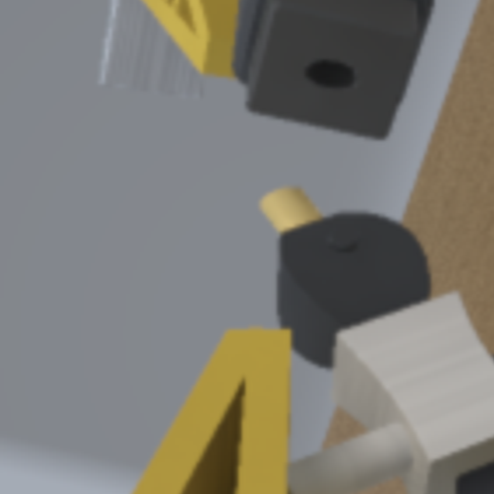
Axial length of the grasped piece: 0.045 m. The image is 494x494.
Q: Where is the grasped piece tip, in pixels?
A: [280, 197]

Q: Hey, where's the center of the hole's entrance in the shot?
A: [331, 75]

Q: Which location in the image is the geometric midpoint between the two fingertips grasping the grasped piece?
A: [455, 431]

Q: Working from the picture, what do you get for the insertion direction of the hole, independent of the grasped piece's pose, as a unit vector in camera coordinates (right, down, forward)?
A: [0.01, -0.64, 0.77]

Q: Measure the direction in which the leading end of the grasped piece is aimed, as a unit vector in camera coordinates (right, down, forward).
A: [-0.47, -0.65, 0.60]

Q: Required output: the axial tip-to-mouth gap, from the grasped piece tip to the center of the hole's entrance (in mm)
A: 11.2

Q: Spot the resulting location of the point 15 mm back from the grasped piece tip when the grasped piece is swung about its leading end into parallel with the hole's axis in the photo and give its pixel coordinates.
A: [274, 322]

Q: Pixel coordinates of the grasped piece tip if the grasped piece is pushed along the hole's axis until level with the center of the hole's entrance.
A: [284, 120]

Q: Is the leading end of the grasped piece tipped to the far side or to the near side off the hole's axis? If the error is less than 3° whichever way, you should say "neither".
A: Near side

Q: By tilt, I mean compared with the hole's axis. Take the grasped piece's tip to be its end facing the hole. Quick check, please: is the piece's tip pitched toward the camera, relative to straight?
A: Yes

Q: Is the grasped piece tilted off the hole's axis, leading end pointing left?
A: Yes

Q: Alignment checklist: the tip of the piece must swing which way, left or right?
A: right

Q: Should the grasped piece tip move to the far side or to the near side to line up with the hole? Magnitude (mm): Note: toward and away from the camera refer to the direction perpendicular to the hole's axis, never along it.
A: 4.3 mm to the near side

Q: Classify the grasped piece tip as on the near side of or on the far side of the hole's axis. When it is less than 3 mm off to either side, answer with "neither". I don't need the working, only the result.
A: Far side

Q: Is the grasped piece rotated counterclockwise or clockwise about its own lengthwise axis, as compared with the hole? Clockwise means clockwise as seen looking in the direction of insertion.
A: Counterclockwise

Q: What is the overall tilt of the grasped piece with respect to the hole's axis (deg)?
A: 29
